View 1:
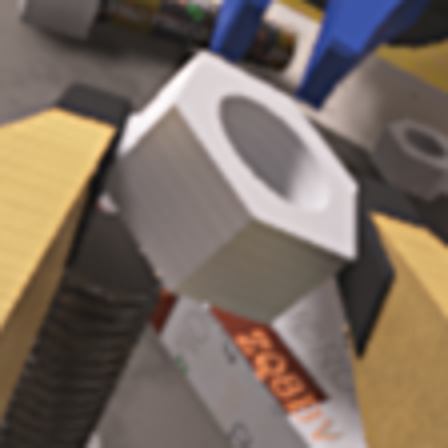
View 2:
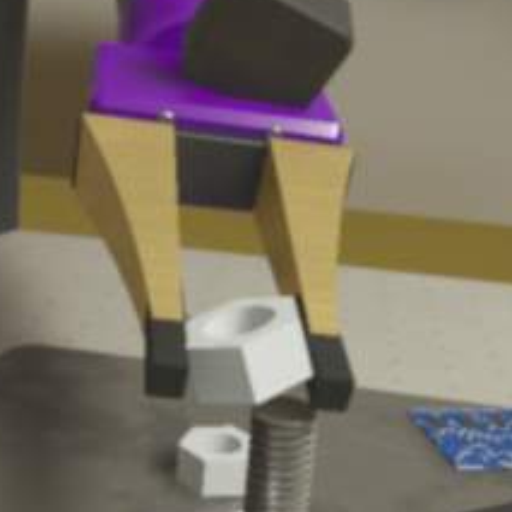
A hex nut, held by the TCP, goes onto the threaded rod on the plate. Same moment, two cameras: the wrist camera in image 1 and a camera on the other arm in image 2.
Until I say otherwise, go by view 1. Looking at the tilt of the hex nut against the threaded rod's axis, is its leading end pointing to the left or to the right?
left
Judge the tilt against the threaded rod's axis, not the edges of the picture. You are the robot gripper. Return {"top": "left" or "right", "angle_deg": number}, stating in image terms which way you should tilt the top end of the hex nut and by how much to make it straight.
{"top": "left", "angle_deg": 19}
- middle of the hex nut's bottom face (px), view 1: (197, 221)
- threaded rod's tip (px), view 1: (112, 248)
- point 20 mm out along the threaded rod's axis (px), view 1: (169, 115)
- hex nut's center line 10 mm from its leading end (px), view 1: (253, 170)
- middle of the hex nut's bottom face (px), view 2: (253, 375)
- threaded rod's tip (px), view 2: (285, 408)
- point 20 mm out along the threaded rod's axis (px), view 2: (293, 326)
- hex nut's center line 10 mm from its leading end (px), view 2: (243, 335)
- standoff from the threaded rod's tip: 7.9 mm
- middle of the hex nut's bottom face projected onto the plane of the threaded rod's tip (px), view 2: (250, 408)
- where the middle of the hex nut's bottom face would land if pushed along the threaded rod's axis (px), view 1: (174, 270)
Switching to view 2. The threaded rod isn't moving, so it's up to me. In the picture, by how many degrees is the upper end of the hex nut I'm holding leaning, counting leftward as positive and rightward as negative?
18°
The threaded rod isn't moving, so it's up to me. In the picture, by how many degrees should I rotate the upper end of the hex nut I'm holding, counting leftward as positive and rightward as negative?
-18°
